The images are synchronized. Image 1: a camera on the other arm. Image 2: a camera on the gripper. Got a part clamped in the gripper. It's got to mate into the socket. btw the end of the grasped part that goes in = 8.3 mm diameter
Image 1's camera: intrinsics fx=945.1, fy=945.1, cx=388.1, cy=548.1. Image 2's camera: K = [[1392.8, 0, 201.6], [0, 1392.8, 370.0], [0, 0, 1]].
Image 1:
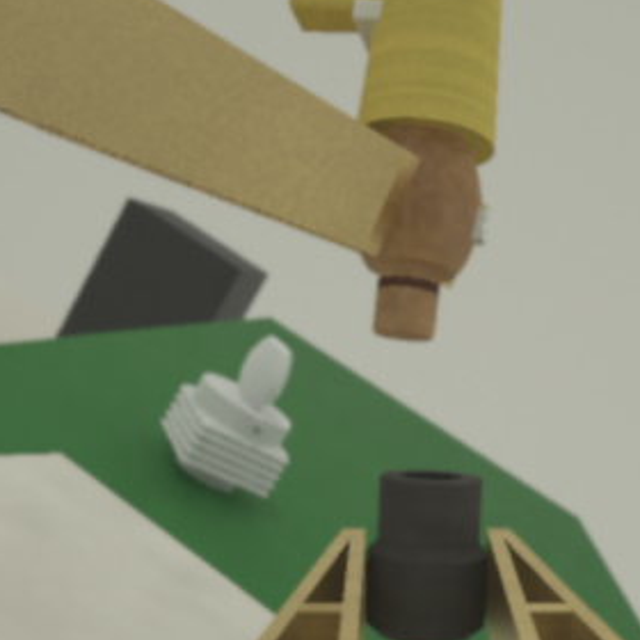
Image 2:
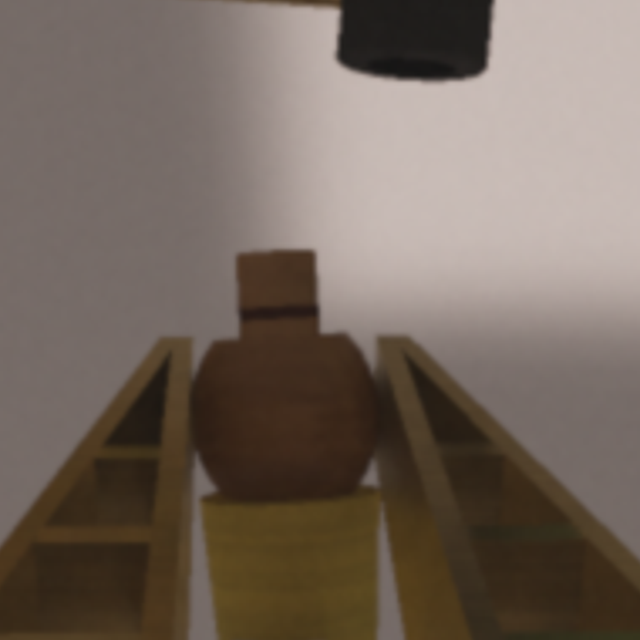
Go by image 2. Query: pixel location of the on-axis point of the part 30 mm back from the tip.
(292, 543)
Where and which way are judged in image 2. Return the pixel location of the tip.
(275, 251)
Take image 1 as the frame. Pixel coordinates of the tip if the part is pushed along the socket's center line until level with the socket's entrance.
(396, 483)
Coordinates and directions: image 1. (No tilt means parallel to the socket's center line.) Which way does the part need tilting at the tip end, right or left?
Right
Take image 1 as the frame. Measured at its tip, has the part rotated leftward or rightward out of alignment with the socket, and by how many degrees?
Leftward, 4°
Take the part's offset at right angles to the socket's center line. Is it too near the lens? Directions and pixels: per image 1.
Yes
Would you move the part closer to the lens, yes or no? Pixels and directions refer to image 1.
No
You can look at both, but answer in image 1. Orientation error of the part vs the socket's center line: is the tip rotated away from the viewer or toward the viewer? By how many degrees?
toward, 8°
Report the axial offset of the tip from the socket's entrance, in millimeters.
19.7 mm
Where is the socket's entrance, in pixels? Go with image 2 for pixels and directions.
(410, 67)
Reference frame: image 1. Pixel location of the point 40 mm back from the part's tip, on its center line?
(437, 27)
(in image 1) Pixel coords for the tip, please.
(402, 336)
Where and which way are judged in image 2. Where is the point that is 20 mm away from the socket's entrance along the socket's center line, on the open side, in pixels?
(391, 264)
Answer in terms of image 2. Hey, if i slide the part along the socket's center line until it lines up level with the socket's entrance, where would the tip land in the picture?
(293, 58)
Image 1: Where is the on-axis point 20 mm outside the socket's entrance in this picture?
(437, 337)
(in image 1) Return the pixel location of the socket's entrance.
(431, 475)
